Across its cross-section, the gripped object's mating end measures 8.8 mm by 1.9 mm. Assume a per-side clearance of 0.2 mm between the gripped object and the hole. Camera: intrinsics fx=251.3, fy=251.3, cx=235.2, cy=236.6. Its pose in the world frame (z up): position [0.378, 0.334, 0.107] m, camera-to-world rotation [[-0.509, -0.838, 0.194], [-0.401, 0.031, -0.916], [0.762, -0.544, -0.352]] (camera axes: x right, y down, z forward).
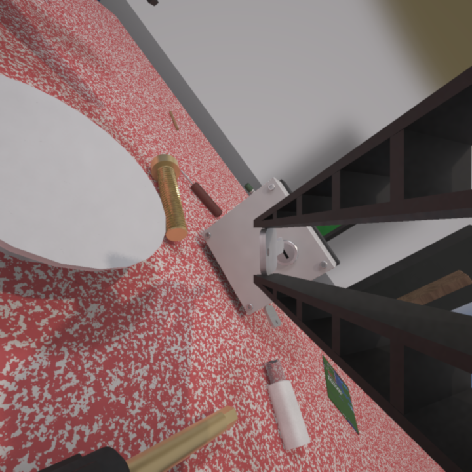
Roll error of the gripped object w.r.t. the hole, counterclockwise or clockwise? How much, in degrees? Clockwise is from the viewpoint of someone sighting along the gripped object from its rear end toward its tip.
Clockwise, 33°
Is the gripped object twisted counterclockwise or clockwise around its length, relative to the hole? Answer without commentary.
Clockwise
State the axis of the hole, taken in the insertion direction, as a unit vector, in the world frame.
[0.00, -1.00, 0.00]
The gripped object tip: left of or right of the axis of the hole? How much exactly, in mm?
Right, 6.5 mm
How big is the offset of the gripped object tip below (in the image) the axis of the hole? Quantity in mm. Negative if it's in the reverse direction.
-8.8
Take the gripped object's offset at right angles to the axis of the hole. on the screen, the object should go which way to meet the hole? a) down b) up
a
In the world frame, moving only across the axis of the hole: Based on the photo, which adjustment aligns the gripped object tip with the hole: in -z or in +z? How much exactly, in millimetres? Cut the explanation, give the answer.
-z, 10.3 mm
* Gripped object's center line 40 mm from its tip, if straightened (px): (262,249)
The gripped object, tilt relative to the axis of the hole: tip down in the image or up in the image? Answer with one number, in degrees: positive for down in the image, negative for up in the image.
-2
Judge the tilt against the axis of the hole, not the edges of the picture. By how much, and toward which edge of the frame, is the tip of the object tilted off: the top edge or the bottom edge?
2° toward the top edge
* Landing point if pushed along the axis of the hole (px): (293,241)
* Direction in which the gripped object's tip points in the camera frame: [0.38, -0.07, 0.92]
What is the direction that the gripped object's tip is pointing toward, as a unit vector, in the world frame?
[0.04, -1.00, 0.00]
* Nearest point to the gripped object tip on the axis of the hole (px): (271,258)
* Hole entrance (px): (284,253)
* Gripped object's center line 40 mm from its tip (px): (264,252)
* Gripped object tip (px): (282,244)
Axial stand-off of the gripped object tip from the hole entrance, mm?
Hard to tell when looking along the axis: probably 19 to 39 mm. A look from the side would help.
